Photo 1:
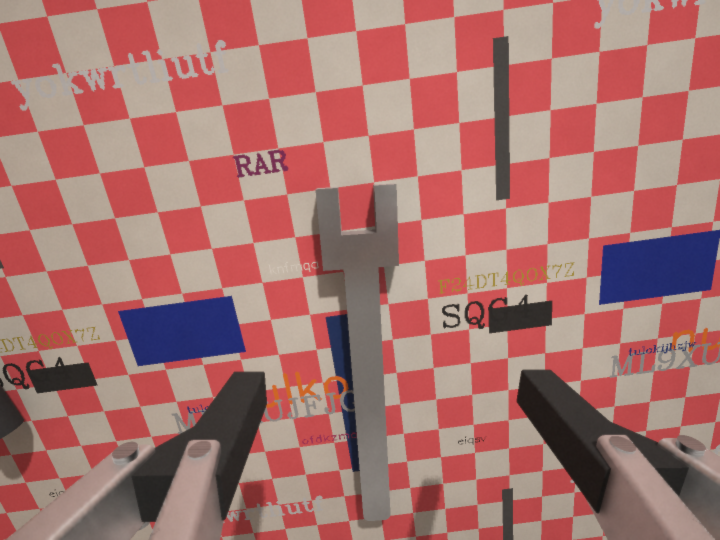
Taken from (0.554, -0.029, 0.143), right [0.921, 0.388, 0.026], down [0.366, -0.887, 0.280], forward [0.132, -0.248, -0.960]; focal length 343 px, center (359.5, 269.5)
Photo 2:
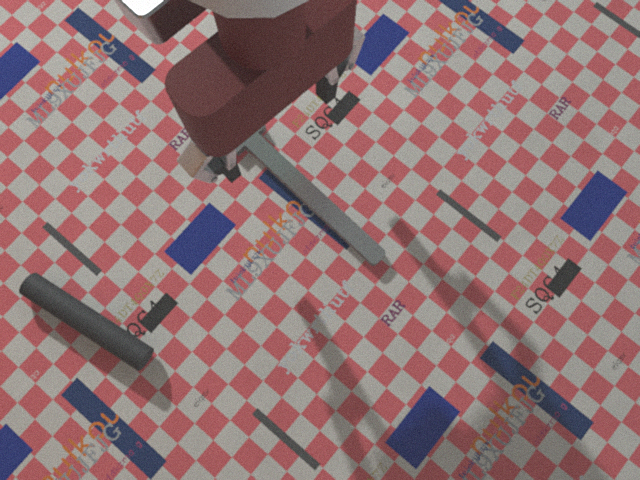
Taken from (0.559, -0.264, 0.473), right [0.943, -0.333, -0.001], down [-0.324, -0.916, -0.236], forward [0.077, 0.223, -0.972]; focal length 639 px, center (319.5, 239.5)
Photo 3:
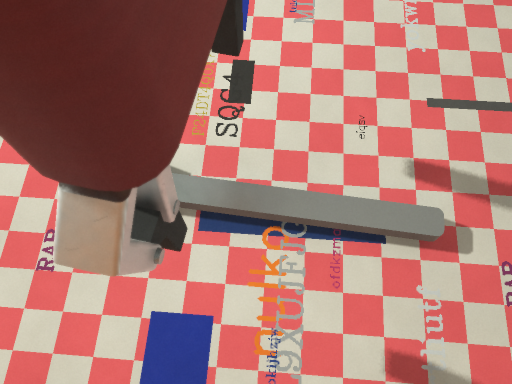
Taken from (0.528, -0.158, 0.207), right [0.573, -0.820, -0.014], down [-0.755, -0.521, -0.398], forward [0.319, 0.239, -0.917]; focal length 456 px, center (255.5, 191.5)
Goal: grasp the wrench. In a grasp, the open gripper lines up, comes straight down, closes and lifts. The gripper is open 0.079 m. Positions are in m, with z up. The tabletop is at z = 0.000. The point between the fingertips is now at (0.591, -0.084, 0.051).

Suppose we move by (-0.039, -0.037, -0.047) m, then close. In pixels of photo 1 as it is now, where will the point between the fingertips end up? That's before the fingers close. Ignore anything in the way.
(271, 362)

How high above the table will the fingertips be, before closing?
0.004 m

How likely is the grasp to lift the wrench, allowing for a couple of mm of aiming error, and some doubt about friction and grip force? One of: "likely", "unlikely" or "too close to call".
unlikely
